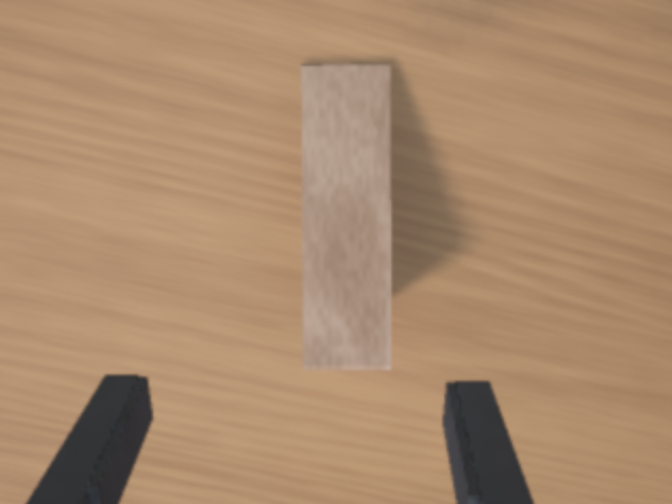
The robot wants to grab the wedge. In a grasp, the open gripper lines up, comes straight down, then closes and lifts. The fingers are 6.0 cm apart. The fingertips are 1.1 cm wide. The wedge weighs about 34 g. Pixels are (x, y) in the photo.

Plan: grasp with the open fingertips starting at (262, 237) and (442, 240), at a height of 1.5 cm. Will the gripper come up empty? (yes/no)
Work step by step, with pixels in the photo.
Way in: clear.
The fingers overlap it by 1.5 cm from their tips.
Width at the pads: 2.7 cm
Once gripped, the pads press on it head-on.
Weight: about 34 g
Center of mass: (347, 243), 0.2 cm horizontally from the middle of where it's gripped
The pads can hold that.
Answer: no
